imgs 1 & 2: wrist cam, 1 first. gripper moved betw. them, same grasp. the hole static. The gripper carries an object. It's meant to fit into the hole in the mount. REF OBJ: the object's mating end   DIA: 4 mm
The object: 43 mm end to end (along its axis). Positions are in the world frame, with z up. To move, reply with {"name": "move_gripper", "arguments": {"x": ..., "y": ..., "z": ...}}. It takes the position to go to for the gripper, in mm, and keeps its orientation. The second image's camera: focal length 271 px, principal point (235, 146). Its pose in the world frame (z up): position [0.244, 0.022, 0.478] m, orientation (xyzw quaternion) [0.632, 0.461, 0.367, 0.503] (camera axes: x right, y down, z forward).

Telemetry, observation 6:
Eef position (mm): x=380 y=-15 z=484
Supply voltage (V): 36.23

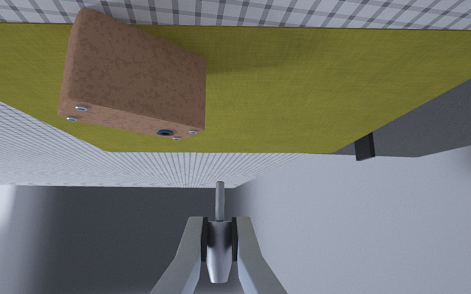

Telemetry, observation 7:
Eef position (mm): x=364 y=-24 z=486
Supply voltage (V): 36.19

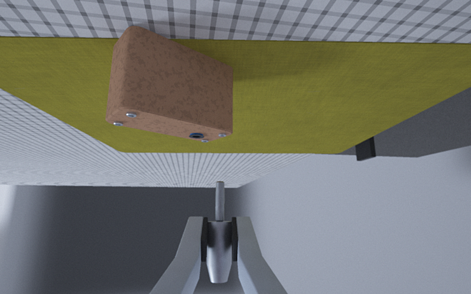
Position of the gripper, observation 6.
x=380 y=-15 z=484

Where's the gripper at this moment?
x=364 y=-24 z=486
